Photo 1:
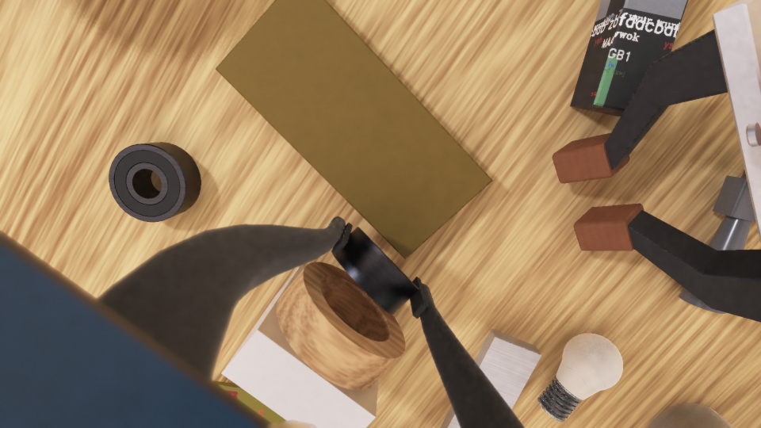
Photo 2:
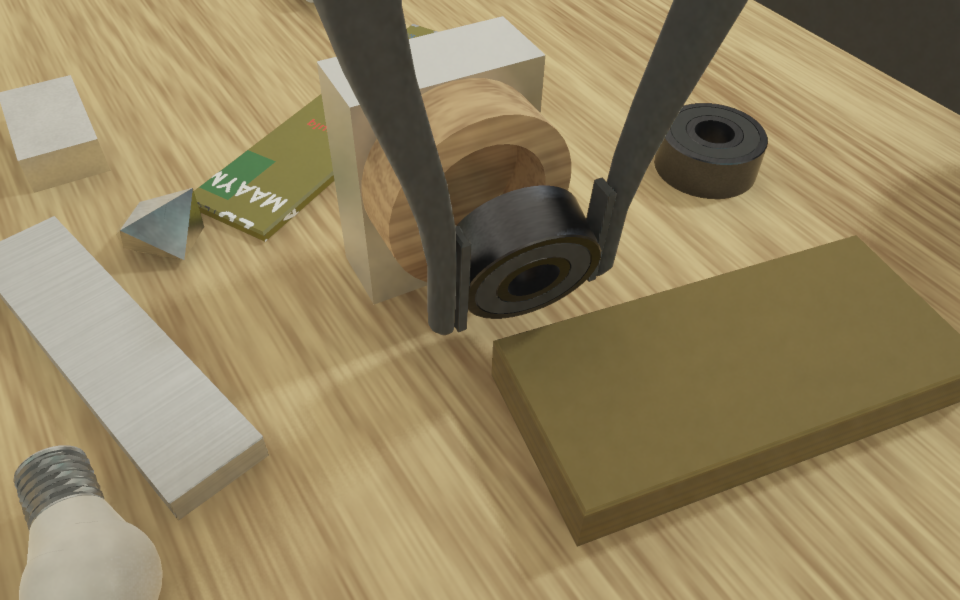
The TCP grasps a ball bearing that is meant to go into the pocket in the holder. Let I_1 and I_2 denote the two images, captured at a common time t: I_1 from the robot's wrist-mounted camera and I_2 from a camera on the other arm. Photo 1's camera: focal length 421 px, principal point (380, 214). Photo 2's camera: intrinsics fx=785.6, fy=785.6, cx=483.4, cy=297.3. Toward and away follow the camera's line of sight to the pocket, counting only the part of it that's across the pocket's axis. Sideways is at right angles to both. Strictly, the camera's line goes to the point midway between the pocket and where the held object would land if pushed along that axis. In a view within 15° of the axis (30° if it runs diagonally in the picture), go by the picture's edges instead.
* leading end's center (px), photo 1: (362, 282)
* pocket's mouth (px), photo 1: (356, 306)
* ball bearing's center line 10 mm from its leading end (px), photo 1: (385, 260)
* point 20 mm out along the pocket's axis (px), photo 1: (397, 259)
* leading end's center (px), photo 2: (512, 231)
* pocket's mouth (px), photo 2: (484, 205)
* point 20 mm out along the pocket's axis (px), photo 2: (536, 270)
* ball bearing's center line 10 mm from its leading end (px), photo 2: (531, 274)
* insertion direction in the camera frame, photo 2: [-0.47, -0.65, 0.59]
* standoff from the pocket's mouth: 6.4 mm
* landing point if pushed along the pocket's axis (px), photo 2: (496, 212)
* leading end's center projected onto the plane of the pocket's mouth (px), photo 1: (349, 297)
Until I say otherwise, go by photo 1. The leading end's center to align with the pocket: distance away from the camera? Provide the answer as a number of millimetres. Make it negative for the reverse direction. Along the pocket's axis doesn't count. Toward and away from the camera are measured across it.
-2.2
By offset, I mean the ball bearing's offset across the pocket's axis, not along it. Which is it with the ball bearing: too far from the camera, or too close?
Too far from the camera, 2.2 mm.
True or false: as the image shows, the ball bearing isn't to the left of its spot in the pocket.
False
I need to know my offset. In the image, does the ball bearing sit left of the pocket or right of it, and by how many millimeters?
Left of it, 3.4 mm
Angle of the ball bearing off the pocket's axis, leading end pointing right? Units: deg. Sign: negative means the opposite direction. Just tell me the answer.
-4
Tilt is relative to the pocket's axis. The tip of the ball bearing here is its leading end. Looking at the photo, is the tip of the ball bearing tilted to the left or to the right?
To the left.
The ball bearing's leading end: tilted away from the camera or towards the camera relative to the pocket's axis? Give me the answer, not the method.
towards
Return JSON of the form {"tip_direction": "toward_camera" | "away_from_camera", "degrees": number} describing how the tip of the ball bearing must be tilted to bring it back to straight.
{"tip_direction": "away_from_camera", "degrees": 15}
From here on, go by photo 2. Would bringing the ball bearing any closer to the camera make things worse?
No
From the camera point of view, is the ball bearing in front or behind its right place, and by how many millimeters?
Behind, 3.9 mm
